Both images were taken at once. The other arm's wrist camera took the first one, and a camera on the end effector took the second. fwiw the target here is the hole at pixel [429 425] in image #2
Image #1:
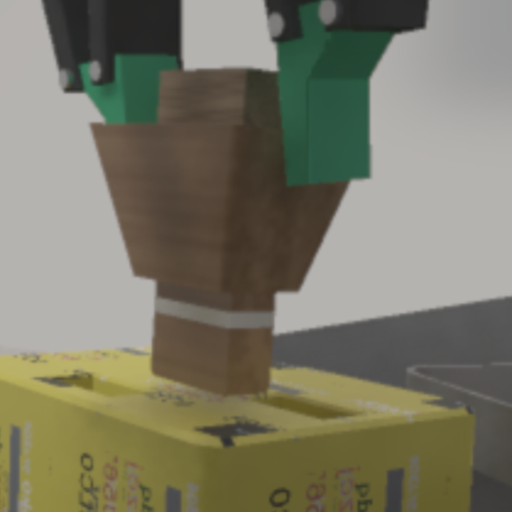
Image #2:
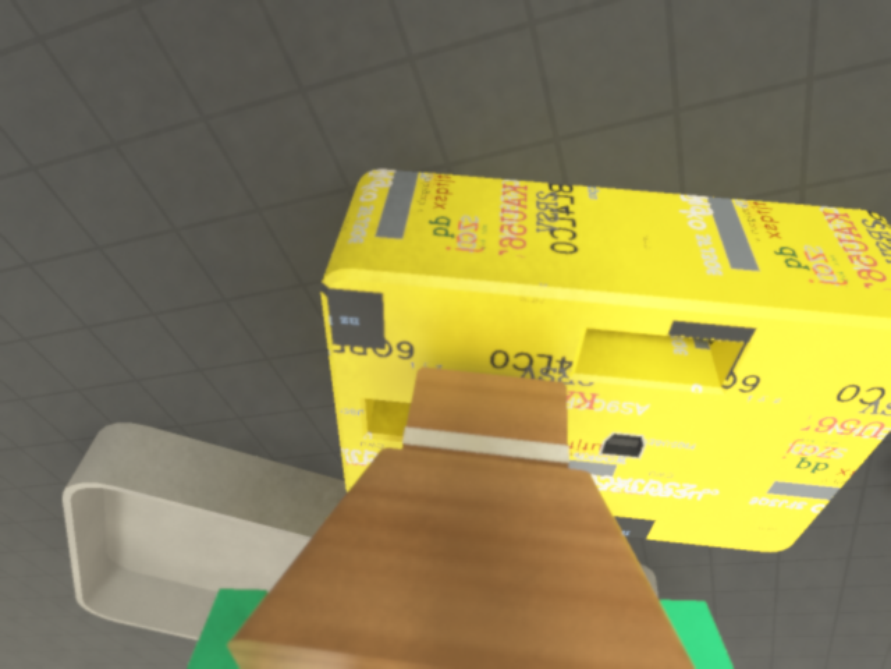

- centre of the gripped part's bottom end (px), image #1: (208, 383)
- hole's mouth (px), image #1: (301, 405)
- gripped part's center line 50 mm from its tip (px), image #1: (222, 161)
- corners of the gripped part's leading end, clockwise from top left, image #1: (153, 375), (194, 372), (266, 392), (224, 396)
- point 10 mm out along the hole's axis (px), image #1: (303, 361)
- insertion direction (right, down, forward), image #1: [-0.05, 1.00, 0.07]
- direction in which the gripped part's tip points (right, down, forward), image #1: [-0.07, 0.99, 0.08]
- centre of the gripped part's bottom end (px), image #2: (489, 394)
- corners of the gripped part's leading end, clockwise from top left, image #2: (421, 366), (563, 382), (553, 419), (421, 405)
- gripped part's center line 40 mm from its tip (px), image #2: (471, 595)
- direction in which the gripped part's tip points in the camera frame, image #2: [0.12, -0.70, 0.70]
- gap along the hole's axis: 4.2 mm
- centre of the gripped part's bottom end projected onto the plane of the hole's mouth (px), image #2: (490, 377)
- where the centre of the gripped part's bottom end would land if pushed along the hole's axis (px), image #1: (207, 402)
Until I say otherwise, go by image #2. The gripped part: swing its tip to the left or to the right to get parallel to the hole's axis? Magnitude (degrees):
left, 1.1°
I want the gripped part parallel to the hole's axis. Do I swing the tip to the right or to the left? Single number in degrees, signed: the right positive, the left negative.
-1.1
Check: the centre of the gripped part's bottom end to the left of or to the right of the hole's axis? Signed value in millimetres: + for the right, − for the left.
11.7
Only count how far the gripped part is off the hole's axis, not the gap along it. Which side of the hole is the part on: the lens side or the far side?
the lens side
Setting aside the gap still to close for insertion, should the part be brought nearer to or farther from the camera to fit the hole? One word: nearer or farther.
farther
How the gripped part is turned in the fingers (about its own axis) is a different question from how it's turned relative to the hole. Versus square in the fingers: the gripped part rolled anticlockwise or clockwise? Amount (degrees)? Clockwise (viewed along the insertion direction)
anticlockwise, 0.3°
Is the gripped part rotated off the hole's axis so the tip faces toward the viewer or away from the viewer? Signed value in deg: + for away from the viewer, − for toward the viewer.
-0.7
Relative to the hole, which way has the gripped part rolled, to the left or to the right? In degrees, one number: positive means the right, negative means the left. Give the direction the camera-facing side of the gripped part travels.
-0.3
